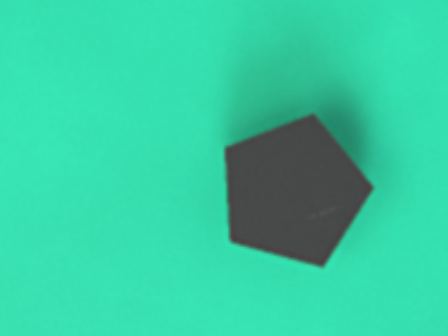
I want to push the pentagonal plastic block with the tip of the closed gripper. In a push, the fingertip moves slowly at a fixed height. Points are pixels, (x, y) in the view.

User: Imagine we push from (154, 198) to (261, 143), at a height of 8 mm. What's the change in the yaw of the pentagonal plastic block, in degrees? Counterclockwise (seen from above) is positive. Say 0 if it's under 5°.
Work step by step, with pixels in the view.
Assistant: In the view, it goes mostly right.
The center of mass is at (291, 190).
The push's line passes above the center of mass.
Pushing right, above the center of mass, turns it clockwise.
Answer: -50
